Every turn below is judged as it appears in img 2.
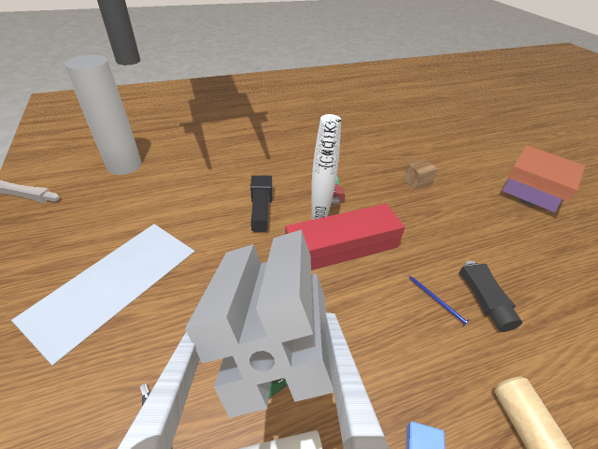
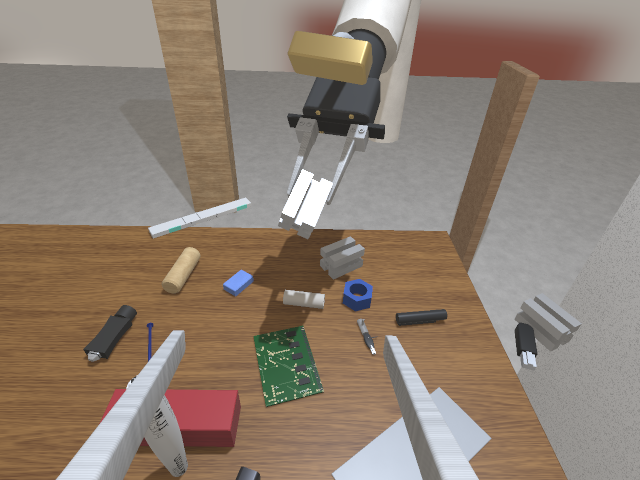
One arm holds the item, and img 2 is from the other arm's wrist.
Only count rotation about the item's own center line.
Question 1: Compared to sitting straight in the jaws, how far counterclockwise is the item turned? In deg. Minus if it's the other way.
-21
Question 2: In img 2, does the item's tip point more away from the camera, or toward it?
Toward
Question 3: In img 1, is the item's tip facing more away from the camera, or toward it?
Away
